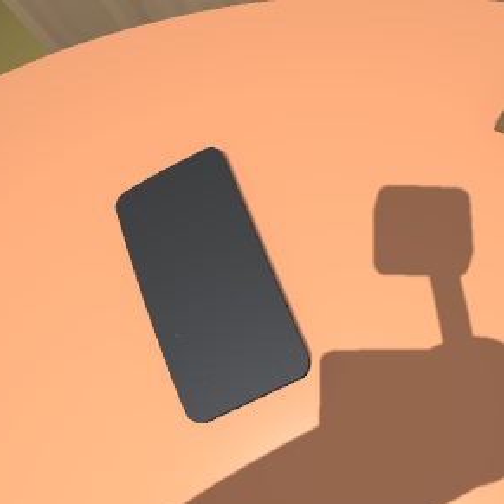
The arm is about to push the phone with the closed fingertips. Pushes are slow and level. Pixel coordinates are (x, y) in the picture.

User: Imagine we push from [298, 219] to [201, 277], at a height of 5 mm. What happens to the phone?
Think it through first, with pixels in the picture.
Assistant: In the picture, it goes mostly left.
The center of mass is at [202, 276].
The push's line passes through the center of mass.
Pushing left, through the center of mass, slides it with almost no turn.
Answer: It slides along with almost no turn.
